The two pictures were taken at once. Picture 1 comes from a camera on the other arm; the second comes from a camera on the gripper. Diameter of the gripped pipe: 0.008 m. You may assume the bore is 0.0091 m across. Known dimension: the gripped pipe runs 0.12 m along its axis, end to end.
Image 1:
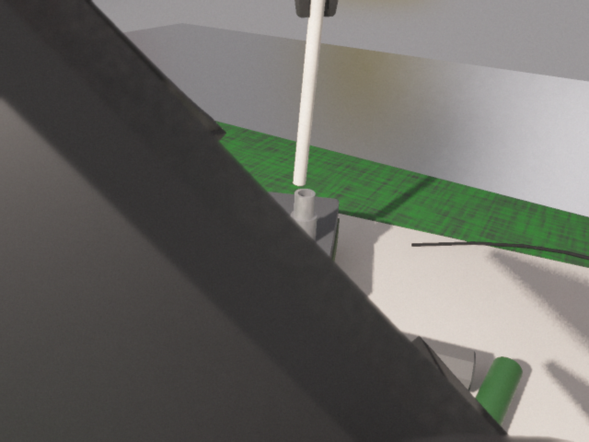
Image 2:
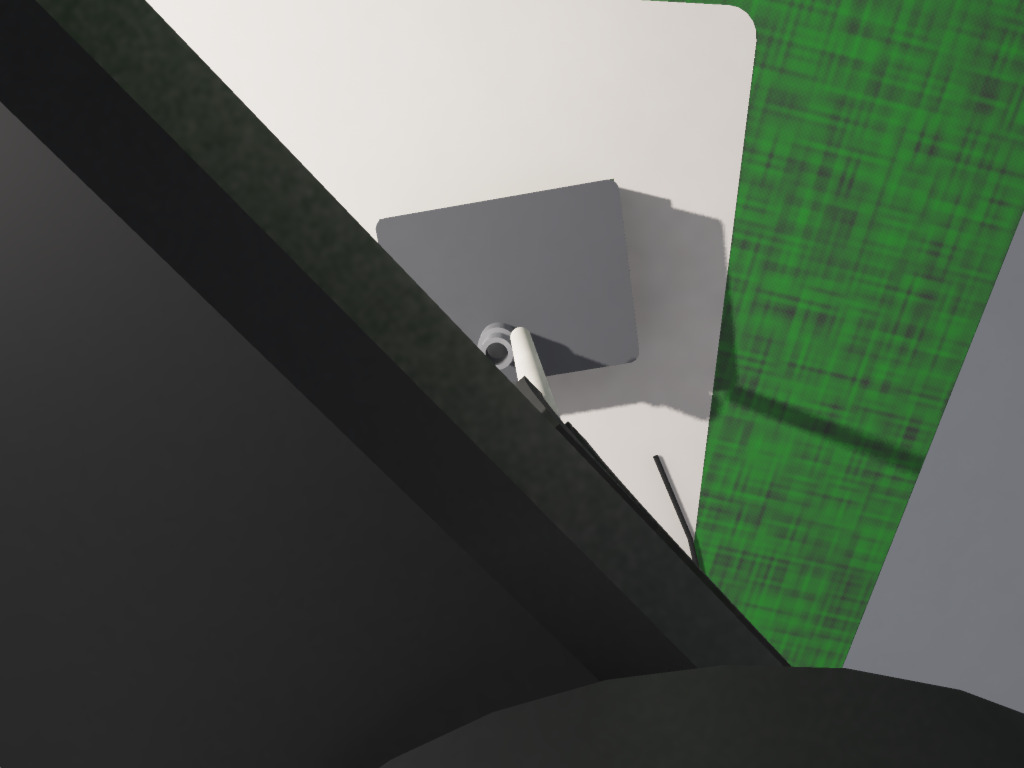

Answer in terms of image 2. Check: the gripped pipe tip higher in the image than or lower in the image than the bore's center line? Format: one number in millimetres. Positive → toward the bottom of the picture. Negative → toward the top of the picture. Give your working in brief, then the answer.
Tip at (520, 337), bore at (496, 353)
Gap along the axis ≈ 1.6 mm
Pushed straight in, it lands at (520, 336)
Its miss has a component of 17.3 px toward the top of the picture
Scale that way ≈ 2.5 px/mm
Offset = 17.3 / 2.5 = 6.9 mm
Final answer: -6.9
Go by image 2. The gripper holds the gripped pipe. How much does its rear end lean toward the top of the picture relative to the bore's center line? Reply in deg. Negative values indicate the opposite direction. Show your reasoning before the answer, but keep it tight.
Tip at (520, 337)
50 mm back along its center line: (528, 366)
If it were straight, that would be at (522, 359)
The difference has a component of 7.6 px toward the bottom of the picture
At about 3.14 px/mm, that's 7.6 / 3.14 = 2.4 mm
Its rear end leans asin(2.4 / 50) = 3° that way, so its tip points toward the top of the picture
Final answer: -3
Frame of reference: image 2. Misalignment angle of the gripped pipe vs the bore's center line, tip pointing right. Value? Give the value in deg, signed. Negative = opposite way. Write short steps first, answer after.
Tip at (520, 337)
50 mm back along its center line: (528, 366)
If it were straight, that would be at (522, 359)
The difference has a component of 6.4 px right
At about 3.19 px/mm, that's 6.4 / 3.19 = 2.0 mm
Its rear end leans asin(2.0 / 50) = 2° that way, so its tip points left
Final answer: -2
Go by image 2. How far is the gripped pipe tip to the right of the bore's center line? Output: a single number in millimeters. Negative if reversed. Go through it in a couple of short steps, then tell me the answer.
Tip at (520, 337), bore at (496, 353)
Gap along the axis ≈ 1.6 mm
Pushed straight in, it lands at (520, 336)
Its miss has a component of 23.9 px right
Scale that way ≈ 2.52 px/mm
Offset = 23.9 / 2.52 = 9.5 mm
Final answer: 9.5
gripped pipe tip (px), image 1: (299, 183)
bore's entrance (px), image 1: (304, 193)
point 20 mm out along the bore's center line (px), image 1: (306, 164)
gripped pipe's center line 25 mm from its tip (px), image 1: (303, 146)
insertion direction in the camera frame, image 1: [-0.03, 0.86, 0.52]
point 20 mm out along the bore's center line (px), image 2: (495, 362)
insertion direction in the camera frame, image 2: [0.00, -0.21, 0.98]
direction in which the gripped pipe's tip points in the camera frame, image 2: [-0.04, -0.26, 0.96]
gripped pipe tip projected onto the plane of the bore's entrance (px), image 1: (299, 185)
